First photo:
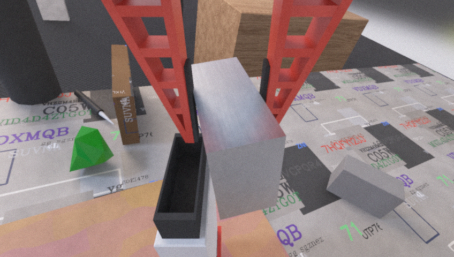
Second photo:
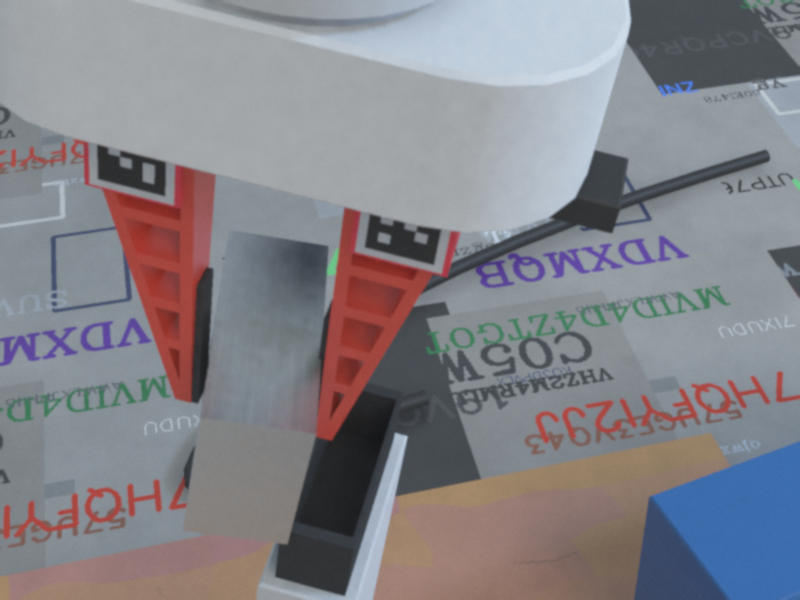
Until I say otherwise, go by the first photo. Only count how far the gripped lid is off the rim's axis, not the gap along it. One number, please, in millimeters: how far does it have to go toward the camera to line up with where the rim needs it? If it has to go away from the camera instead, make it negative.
+0.7 mm

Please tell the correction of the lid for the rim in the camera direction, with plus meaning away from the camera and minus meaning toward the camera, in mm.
-0.7 mm

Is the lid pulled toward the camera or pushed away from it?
pushed

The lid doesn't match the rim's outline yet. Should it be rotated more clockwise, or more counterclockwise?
It should be rotated more clockwise.

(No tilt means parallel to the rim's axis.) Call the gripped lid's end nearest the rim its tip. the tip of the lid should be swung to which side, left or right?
left

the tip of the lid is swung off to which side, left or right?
right

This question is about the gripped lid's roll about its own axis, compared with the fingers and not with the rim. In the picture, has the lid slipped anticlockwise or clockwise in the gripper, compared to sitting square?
anticlockwise

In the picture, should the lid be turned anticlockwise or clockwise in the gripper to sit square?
clockwise

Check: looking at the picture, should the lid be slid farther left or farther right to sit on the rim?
Farther left
